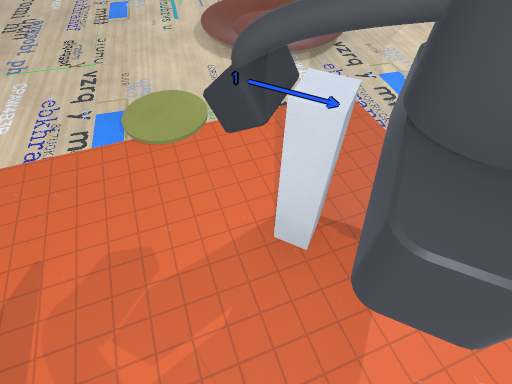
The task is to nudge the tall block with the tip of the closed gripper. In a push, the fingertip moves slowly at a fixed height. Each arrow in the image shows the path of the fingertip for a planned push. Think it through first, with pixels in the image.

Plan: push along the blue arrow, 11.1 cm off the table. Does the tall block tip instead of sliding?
Center of mass: (307, 176)
Path: (249, 81) to (337, 104)
The push is 11.1 cm up, and the edge of the base is 1.3 cm past the center of mass.
Tipping takes table friction over about 0.1, and most tables have more.
Answer: Yes.
